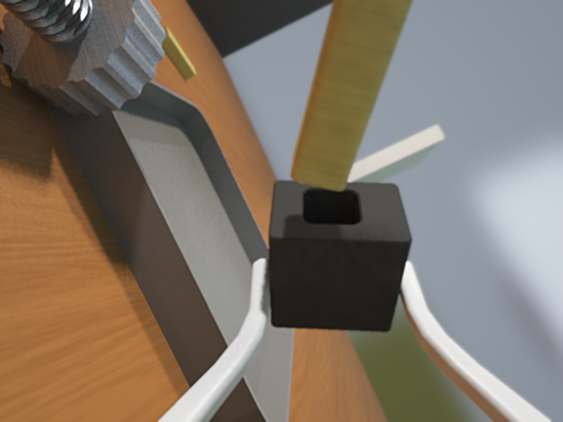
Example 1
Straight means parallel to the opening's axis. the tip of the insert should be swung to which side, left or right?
right
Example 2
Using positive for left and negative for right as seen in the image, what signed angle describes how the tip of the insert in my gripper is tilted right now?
11.9°
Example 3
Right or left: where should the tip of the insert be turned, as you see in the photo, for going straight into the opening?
right
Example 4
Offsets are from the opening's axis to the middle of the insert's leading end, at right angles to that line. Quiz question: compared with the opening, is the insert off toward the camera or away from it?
Toward it
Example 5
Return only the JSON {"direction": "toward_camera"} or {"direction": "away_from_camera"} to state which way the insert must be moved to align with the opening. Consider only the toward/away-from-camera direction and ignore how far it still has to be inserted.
{"direction": "away_from_camera"}
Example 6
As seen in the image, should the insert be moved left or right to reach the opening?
Right
